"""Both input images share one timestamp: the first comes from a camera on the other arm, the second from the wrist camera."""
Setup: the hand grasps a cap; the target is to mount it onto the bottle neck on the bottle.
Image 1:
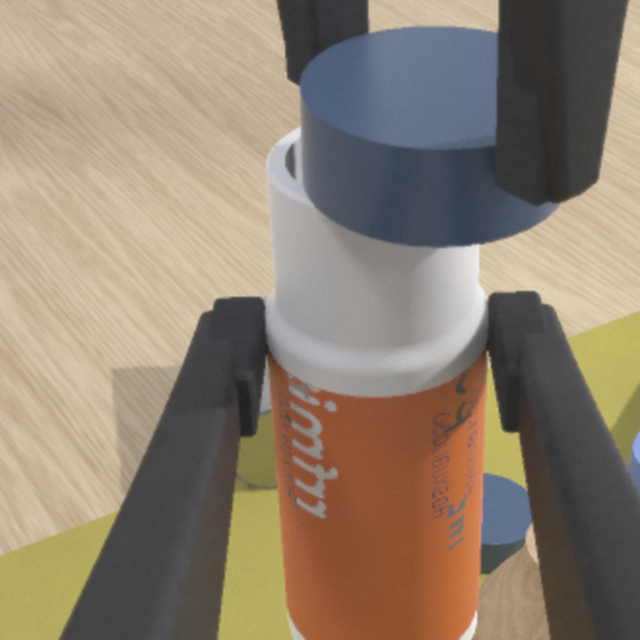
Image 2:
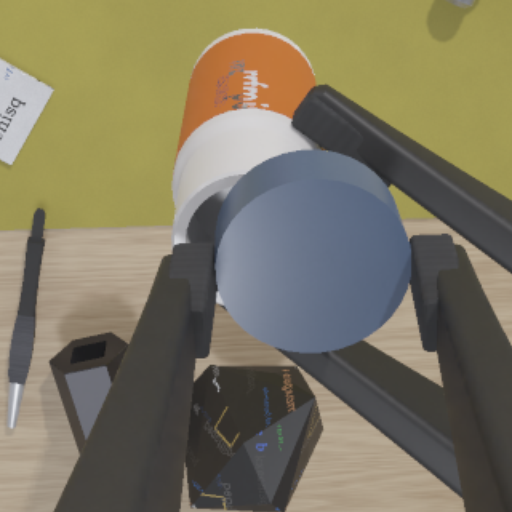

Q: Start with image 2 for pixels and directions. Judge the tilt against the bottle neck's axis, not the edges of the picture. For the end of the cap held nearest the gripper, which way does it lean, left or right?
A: right
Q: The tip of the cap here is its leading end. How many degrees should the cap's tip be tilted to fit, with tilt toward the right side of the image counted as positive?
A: 2°
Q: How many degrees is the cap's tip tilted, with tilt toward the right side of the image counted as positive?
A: -2°
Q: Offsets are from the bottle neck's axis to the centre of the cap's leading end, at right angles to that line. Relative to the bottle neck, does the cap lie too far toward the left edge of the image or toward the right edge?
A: It lies too far toward the right edge.
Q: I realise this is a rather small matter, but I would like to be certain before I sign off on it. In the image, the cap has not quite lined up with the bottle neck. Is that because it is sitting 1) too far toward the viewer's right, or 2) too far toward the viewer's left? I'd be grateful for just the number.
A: 1
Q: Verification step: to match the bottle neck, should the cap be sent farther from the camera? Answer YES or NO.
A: YES
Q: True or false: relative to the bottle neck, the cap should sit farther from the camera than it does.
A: True
